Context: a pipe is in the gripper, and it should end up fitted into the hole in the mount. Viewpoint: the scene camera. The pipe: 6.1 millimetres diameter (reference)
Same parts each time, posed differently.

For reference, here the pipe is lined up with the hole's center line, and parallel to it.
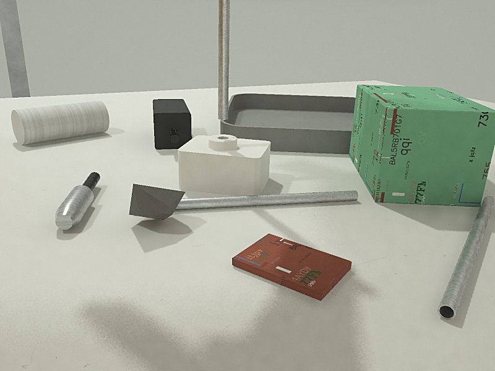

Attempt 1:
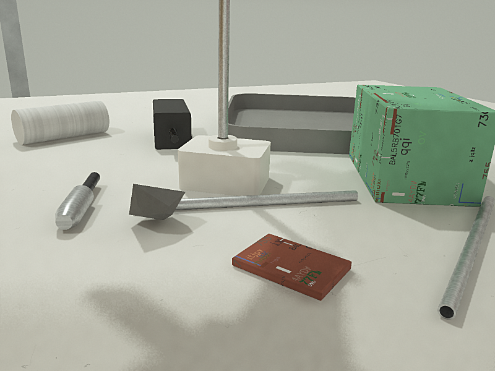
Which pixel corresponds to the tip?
(222, 136)
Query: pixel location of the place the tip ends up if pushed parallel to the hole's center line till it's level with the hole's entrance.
(222, 137)
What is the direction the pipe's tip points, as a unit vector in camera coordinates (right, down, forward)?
[-0.03, 0.93, 0.35]
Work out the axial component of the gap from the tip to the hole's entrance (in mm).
1

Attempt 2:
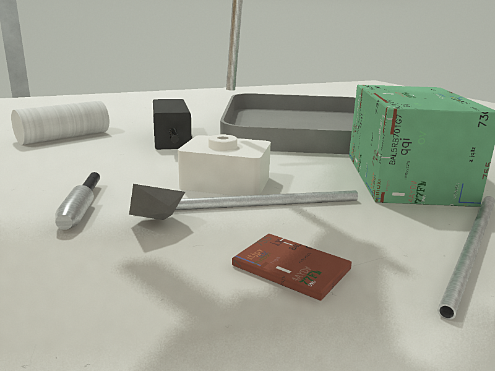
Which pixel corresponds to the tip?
(230, 89)
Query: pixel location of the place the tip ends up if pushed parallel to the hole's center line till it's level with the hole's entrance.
(230, 126)
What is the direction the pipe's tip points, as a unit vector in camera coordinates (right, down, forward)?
[-0.09, 0.90, 0.42]
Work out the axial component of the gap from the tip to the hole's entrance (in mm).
24

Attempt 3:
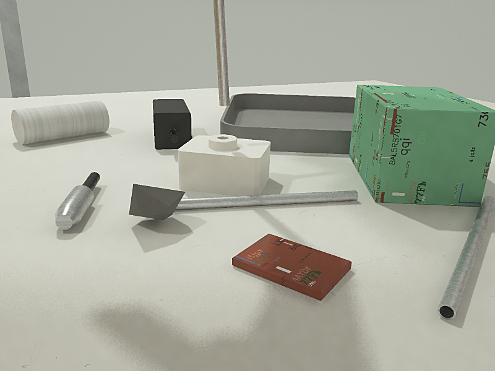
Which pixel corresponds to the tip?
(224, 105)
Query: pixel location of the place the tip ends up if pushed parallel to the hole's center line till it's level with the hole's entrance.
(224, 137)
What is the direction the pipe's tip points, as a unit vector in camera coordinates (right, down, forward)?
[0.04, 0.96, 0.29]
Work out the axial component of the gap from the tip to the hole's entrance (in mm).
19

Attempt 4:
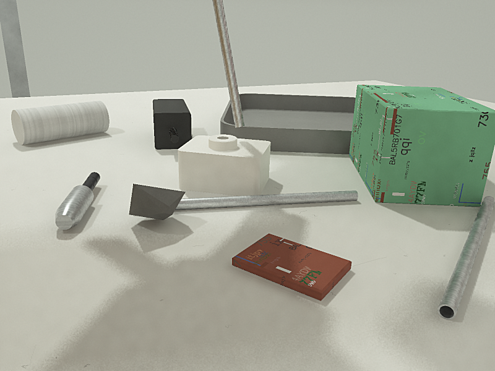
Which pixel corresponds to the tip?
(239, 126)
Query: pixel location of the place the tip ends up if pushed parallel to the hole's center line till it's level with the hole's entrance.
(239, 132)
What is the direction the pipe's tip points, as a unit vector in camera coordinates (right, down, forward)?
[0.17, 0.97, 0.18]
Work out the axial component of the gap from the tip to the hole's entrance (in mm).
3

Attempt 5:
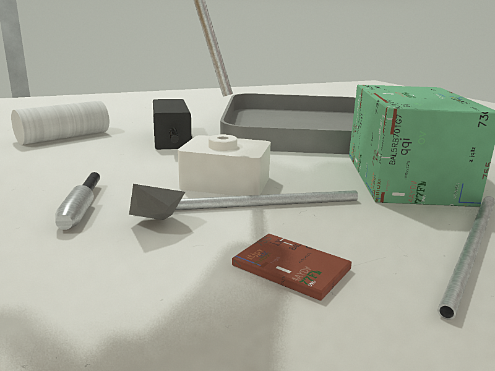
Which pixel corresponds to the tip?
(227, 95)
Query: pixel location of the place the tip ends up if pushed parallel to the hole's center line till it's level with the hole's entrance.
(227, 138)
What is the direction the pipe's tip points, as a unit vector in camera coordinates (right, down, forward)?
[0.28, 0.92, 0.26]
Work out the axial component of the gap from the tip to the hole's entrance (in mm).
26

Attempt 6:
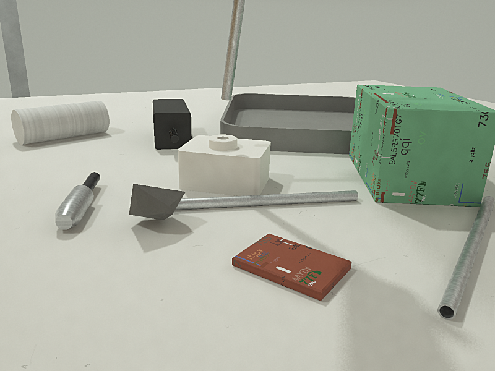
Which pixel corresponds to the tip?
(226, 98)
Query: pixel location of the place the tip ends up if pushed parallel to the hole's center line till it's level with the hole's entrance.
(225, 138)
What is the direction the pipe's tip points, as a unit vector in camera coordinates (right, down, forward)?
[-0.15, 0.88, 0.46]
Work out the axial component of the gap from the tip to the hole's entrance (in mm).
24

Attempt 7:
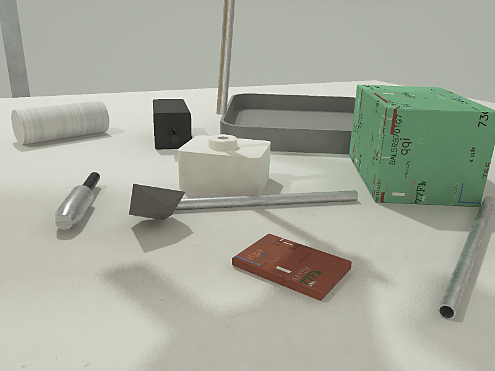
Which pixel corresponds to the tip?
(221, 114)
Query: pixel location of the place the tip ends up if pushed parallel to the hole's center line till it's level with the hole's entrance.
(221, 138)
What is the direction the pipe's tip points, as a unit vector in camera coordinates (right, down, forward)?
[-0.09, 0.95, 0.29]
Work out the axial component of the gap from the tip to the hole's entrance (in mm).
15
